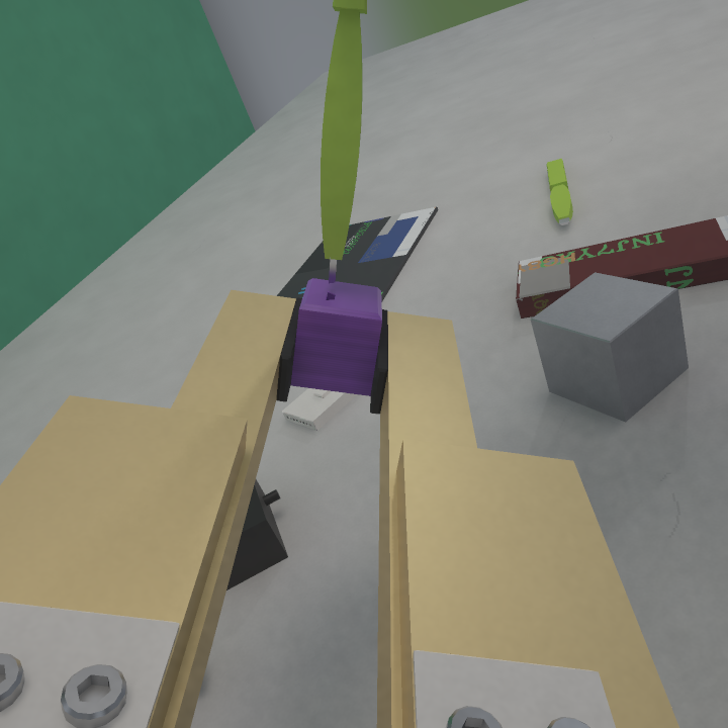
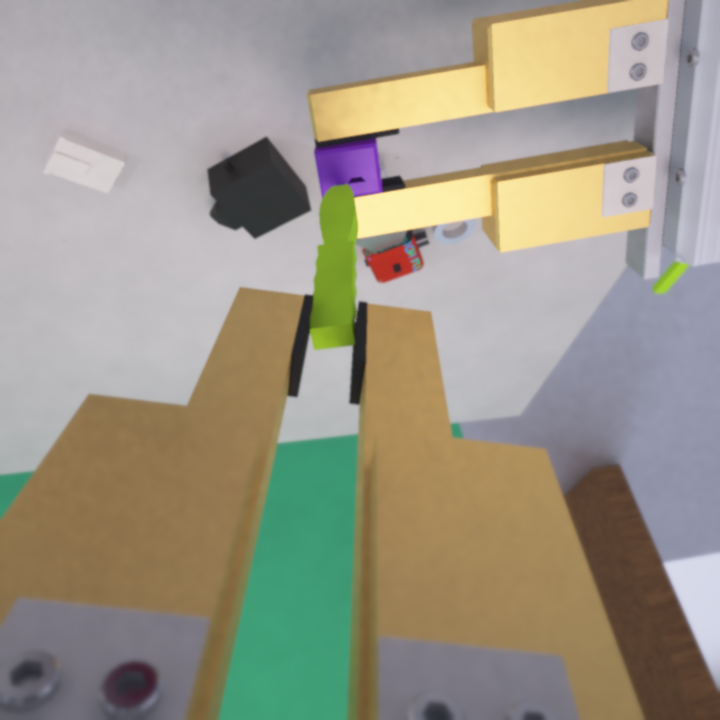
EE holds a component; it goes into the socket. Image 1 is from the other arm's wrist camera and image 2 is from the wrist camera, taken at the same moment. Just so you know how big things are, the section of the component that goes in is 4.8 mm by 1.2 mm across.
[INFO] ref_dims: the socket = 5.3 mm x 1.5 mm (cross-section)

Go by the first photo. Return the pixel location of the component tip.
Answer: (332, 280)
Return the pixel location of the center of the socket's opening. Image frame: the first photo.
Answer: (330, 296)
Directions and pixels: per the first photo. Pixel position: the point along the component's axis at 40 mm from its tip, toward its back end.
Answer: (347, 52)
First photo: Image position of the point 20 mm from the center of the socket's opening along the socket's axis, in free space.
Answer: (344, 188)
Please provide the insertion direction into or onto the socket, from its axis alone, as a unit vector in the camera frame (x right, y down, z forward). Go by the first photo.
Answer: [-0.14, 0.91, 0.38]
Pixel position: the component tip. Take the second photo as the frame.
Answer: (341, 184)
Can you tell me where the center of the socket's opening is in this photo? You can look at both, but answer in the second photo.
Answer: (356, 180)
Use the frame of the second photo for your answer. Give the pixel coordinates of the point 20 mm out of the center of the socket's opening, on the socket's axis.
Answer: (355, 201)
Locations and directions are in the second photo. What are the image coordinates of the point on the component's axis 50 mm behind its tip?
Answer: (336, 259)
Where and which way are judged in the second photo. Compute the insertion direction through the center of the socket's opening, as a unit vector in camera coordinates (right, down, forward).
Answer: [0.01, -0.52, 0.85]
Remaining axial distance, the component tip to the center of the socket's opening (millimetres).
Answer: 1.7 mm
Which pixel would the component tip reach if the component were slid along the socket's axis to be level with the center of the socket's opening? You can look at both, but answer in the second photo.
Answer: (341, 182)
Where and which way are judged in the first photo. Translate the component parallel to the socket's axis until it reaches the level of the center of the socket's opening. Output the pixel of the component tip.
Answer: (331, 289)
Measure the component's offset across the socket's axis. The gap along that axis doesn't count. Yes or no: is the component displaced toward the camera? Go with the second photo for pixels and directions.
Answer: No
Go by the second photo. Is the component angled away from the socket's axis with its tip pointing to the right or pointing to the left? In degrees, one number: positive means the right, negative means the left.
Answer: -1
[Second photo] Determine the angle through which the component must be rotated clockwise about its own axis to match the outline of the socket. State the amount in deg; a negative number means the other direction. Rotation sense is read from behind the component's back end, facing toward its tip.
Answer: 0
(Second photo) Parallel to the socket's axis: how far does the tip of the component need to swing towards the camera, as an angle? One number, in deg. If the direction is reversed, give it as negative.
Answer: -3
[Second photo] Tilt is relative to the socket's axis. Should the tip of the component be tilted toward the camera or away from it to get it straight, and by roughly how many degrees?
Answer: Away from the camera, 3°
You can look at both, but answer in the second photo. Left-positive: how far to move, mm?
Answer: -4.5 mm
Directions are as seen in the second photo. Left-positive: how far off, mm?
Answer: 4.5 mm
